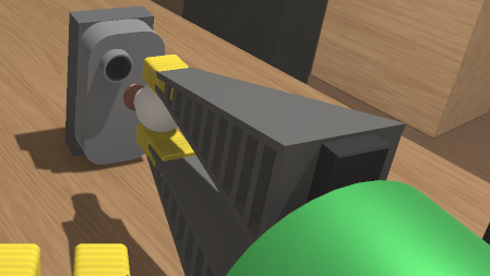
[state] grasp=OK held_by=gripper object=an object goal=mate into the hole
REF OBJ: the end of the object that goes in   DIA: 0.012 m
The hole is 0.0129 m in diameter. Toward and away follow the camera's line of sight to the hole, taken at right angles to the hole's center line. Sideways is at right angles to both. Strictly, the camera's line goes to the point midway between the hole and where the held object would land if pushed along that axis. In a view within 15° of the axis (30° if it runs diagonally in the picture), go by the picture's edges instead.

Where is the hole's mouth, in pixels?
(118, 68)

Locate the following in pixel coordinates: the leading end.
(134, 96)

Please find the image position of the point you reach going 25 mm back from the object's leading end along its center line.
(160, 106)

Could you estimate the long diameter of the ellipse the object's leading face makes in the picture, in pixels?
26 px

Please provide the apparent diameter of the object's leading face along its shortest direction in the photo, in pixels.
23 px

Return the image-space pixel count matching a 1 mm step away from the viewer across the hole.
1.7

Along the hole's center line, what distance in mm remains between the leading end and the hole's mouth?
20.0 mm

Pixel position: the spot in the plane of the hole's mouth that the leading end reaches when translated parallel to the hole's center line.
(117, 76)

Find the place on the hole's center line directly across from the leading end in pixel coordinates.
(135, 89)

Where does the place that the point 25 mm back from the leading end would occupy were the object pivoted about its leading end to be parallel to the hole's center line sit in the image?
(159, 126)

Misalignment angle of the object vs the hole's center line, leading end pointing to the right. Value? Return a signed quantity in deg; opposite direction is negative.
-14

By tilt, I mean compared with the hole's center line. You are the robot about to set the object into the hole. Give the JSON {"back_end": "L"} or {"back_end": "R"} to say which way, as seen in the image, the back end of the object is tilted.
{"back_end": "R"}

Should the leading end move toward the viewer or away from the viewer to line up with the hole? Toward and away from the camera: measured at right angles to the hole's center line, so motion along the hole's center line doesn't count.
toward

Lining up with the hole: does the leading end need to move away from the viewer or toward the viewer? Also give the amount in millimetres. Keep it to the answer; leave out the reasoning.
toward, 3.1 mm

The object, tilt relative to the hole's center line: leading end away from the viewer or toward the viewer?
away

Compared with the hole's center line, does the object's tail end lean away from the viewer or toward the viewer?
toward
